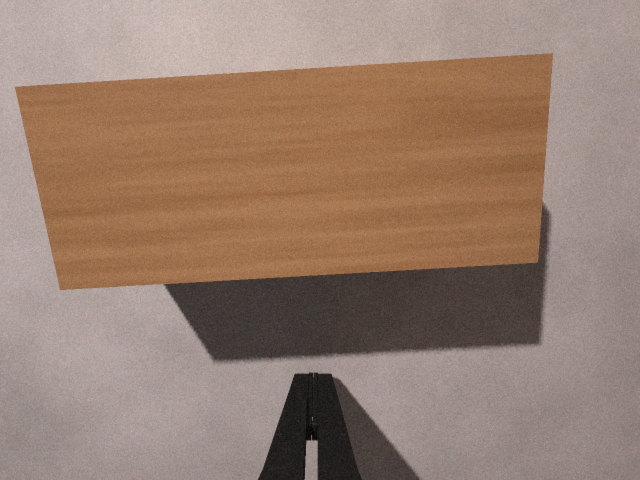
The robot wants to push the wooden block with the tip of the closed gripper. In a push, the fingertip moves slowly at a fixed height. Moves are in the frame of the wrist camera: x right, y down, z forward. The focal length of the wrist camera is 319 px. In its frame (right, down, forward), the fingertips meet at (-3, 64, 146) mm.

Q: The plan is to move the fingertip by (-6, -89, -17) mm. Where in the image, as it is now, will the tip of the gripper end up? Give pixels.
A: (296, 177)

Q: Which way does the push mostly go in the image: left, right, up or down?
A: up

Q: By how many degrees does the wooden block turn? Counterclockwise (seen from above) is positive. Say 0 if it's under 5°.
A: 0
